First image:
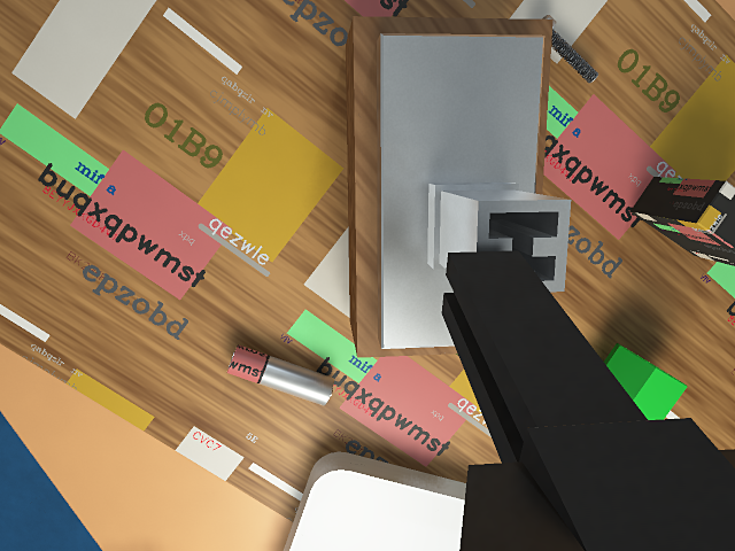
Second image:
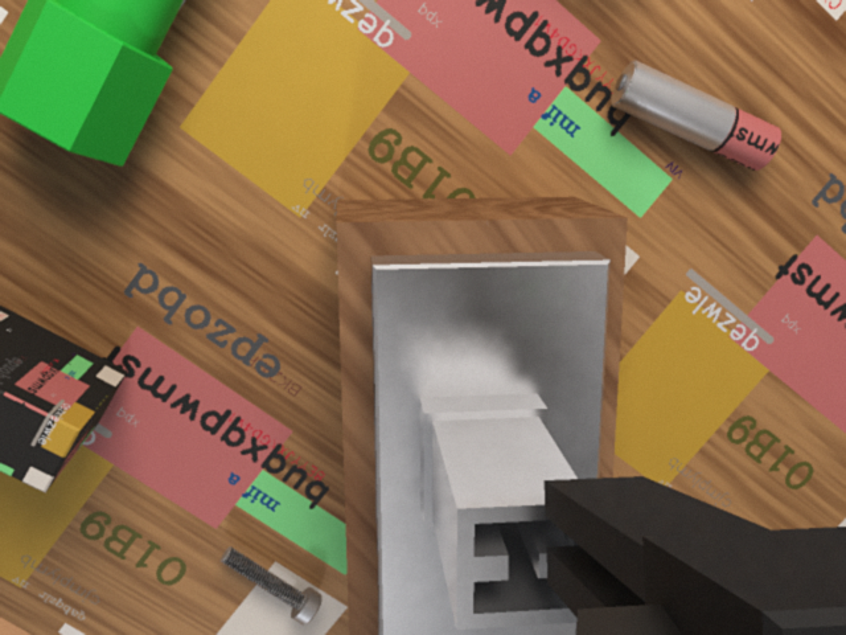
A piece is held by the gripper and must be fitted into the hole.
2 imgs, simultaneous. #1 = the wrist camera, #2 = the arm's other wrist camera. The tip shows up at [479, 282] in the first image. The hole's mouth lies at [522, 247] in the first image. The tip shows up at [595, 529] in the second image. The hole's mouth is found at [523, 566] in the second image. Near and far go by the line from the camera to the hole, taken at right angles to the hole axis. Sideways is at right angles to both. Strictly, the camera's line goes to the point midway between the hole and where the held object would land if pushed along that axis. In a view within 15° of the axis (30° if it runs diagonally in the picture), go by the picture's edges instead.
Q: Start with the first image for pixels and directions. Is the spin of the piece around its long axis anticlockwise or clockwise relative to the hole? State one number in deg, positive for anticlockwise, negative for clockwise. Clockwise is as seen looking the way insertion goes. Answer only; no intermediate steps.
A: 0
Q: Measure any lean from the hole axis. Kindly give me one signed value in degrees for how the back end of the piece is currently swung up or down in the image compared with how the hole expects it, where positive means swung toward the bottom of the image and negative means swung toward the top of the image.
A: +14°
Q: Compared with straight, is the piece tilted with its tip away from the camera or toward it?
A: It's tilted with its tip toward the camera.
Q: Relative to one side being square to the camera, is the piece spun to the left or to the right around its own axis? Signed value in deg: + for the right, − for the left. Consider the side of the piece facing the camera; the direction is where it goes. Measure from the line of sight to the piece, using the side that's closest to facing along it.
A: 31
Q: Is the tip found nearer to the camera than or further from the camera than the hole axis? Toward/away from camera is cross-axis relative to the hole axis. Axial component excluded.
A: nearer
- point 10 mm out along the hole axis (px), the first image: [537, 253]
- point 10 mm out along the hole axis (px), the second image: [535, 597]
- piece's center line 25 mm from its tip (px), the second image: [642, 563]
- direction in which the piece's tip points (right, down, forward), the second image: [-0.08, 0.05, 1.00]
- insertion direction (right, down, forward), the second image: [-0.09, -0.25, 0.96]
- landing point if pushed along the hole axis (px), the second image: [591, 521]
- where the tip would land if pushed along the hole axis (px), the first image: [475, 280]
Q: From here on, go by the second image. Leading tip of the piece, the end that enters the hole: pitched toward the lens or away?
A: Away
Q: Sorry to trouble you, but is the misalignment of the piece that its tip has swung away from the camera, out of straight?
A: Yes
